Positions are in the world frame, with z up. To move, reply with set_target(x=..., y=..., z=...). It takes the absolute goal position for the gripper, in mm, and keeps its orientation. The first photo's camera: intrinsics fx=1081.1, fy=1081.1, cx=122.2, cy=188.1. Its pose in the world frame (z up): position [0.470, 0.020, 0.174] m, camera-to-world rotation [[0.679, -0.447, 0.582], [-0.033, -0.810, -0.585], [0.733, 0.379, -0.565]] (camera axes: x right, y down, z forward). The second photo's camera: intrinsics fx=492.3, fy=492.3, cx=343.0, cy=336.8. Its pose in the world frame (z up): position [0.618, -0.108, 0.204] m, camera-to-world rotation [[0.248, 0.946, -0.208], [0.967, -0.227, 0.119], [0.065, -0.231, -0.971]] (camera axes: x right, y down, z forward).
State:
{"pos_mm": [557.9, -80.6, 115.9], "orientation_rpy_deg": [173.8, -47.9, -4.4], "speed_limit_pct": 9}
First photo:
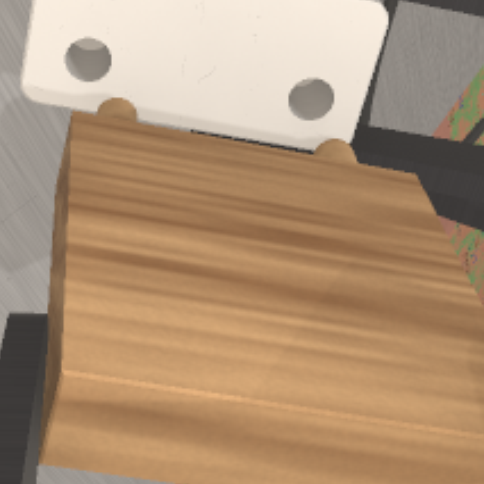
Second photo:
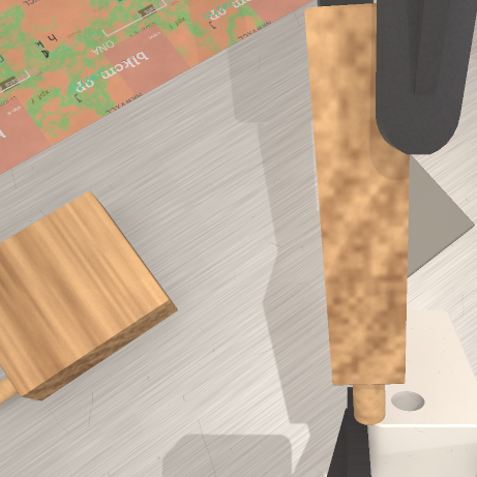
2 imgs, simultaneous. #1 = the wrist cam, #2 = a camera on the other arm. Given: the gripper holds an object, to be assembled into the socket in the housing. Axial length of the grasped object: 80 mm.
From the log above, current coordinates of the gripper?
[557.9, -80.6, 115.9]
